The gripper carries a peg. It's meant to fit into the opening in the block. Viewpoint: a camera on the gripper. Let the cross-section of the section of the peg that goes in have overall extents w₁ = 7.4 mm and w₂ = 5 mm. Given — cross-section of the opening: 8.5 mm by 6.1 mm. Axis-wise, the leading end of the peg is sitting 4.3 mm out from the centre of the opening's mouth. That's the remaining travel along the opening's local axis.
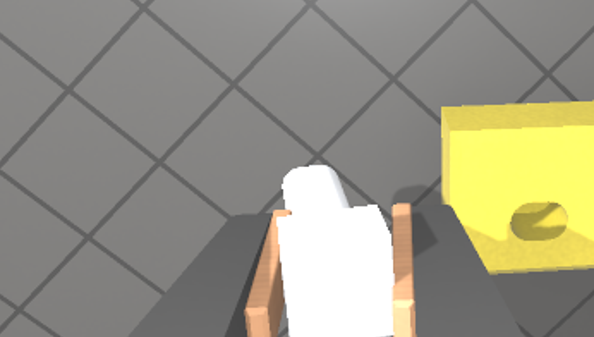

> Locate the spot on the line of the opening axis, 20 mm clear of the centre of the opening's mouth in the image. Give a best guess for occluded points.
[576, 295]
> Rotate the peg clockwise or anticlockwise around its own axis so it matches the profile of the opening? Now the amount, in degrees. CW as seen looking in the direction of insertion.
Clockwise, 1.7°
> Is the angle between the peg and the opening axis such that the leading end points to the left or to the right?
Left
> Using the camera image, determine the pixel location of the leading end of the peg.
[310, 184]
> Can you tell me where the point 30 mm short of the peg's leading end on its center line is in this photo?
[338, 285]
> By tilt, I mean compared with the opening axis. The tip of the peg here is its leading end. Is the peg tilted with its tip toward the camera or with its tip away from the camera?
It's tilted 2.3° with its tip away from the camera.
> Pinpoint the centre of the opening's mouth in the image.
[539, 221]
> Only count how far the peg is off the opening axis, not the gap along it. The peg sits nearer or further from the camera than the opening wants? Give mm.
Nearer, 15.5 mm.
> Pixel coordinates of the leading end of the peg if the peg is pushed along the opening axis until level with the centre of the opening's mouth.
[312, 171]
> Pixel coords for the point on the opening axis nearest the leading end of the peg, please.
[546, 235]
